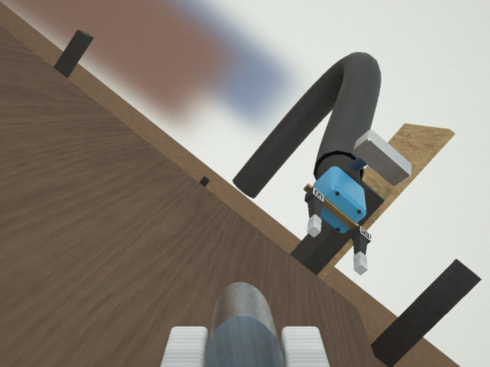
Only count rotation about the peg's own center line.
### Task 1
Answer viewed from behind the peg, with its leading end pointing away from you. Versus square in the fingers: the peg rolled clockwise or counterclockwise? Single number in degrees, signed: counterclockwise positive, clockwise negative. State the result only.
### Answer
+8
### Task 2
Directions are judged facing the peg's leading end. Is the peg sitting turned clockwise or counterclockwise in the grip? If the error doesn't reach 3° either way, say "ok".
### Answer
clockwise
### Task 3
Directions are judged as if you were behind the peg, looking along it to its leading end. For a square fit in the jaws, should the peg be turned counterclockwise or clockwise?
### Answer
clockwise
